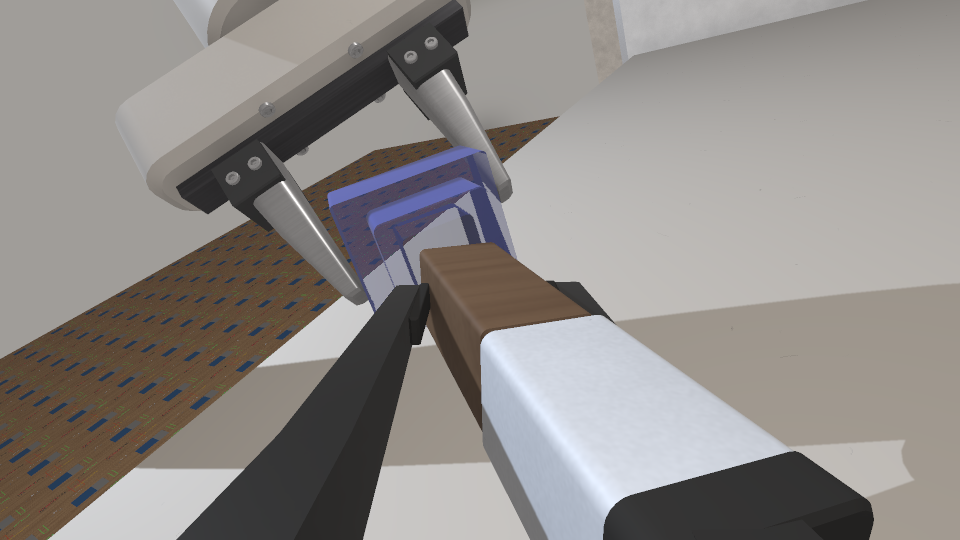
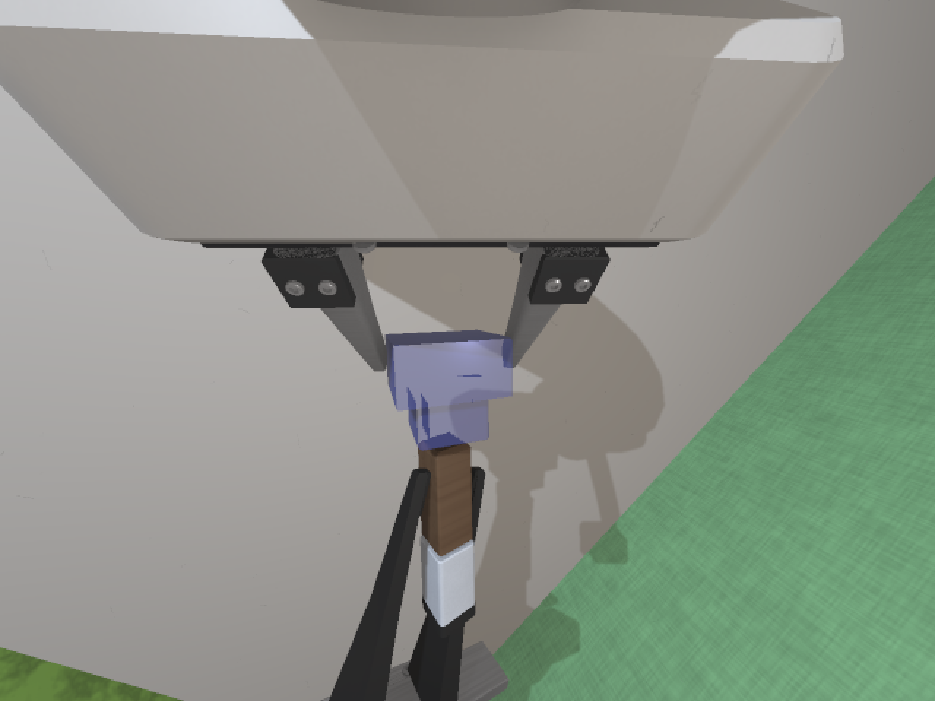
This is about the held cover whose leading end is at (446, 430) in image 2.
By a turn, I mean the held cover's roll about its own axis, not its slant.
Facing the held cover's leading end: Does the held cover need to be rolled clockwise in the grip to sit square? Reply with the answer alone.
No
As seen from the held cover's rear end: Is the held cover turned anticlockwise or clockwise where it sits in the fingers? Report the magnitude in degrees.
Anticlockwise, 15°
